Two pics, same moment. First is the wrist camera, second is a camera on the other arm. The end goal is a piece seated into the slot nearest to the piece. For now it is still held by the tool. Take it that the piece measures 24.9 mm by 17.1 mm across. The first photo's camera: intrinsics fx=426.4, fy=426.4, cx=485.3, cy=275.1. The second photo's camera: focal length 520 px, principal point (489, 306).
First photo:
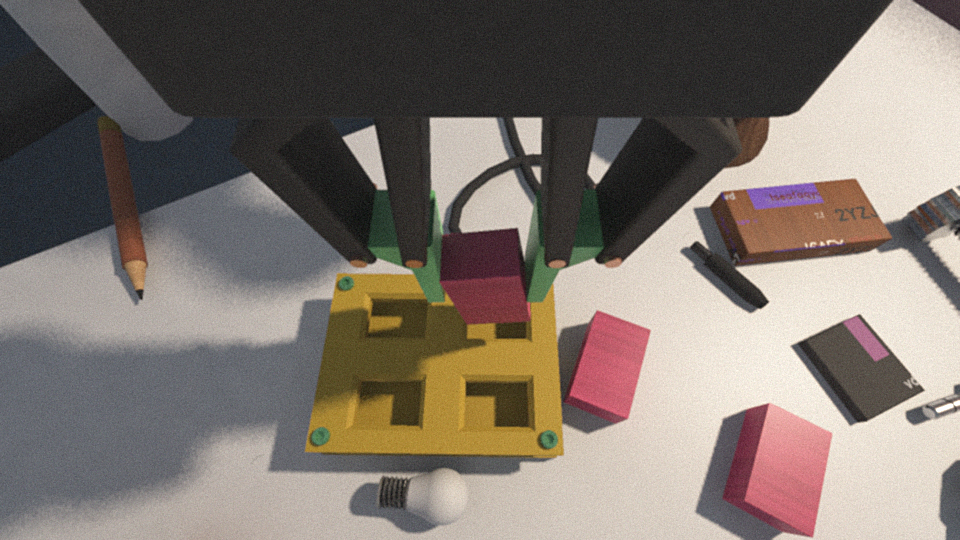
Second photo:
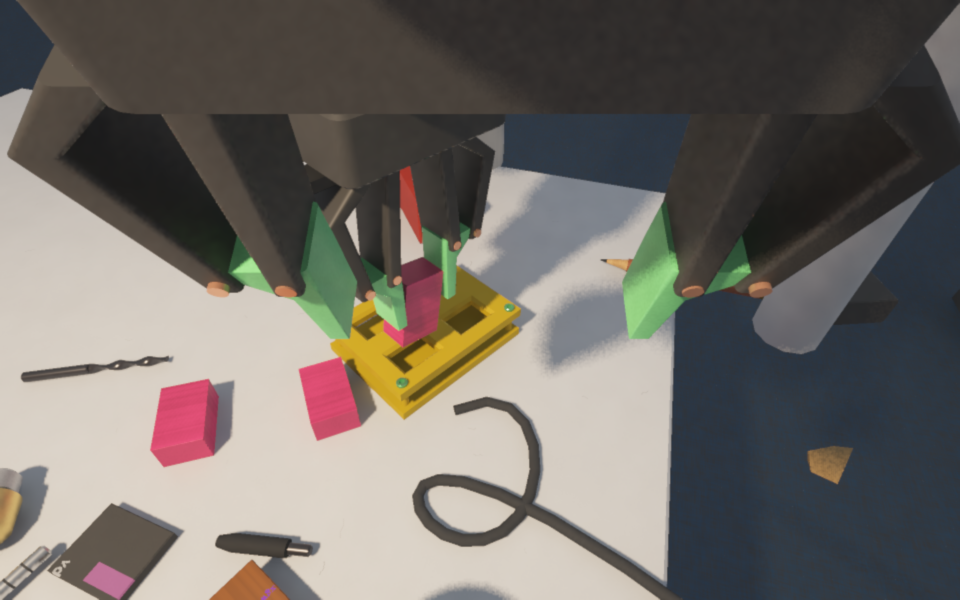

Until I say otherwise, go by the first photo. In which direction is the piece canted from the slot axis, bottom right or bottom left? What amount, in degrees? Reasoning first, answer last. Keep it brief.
Bottom at (498, 302)
30 mm back along its center line: (485, 269)
If it were straight, that would be at (500, 269)
The difference has a component of 15.5 px left
At about 2.99 px/mm, that's 15.5 / 2.99 = 5.2 mm
Its tail end leans asin(5.2 / 30) = 10° that way, so its bottom points right
So: Right, 10°
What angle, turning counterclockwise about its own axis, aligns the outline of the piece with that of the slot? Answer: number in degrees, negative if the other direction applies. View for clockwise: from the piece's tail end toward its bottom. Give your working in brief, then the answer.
Across its bottom, its midline runs from (467, 304) to (529, 300)
Matched to the slot, that would run from (467, 304) to (529, 301)
So it's rolled about 1° counterclockwise
So: -1
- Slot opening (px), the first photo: (496, 317)
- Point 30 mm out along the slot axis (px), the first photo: (498, 289)
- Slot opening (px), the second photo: (412, 350)
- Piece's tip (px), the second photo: (410, 331)
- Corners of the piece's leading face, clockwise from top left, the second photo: (383, 331), (417, 315), (436, 330), (402, 347)
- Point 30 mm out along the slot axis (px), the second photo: (408, 314)
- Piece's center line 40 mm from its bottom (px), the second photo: (414, 272)
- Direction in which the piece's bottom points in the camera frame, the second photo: [-0.15, 0.79, 0.59]
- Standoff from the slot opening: 16.9 mm
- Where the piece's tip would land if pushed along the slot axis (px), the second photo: (412, 350)
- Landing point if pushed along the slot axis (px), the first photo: (497, 317)
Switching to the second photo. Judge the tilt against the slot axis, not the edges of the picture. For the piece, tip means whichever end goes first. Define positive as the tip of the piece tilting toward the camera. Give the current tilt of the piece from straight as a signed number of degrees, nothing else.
6
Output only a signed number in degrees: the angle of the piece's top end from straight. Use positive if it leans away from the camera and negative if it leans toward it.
6
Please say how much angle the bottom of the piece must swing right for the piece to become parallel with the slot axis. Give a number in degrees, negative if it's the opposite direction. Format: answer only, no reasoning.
8
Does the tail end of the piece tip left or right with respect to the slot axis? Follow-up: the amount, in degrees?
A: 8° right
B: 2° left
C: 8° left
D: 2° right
A
